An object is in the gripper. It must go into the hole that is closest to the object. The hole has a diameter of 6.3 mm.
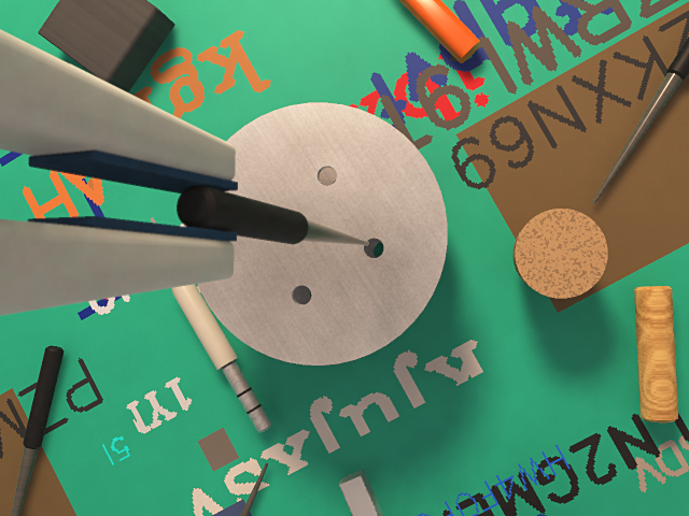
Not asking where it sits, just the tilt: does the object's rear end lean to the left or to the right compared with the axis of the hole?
left
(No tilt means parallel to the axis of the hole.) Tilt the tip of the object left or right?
Left
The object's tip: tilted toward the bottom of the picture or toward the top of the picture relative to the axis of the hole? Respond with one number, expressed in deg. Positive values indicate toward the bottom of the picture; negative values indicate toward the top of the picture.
1
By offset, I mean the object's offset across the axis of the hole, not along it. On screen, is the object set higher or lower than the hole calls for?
higher
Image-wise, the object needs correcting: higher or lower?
Lower
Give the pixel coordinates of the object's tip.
(367, 243)
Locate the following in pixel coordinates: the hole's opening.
(373, 248)
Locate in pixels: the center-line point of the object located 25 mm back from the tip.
(339, 237)
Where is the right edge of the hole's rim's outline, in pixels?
(383, 248)
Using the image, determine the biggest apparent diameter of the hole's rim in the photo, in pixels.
20
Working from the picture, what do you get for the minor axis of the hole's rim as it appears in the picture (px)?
20
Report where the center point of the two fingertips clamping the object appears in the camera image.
(208, 212)
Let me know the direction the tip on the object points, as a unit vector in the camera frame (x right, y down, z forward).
[0.31, 0.04, 0.95]
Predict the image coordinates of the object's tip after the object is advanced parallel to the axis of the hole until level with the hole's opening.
(373, 245)
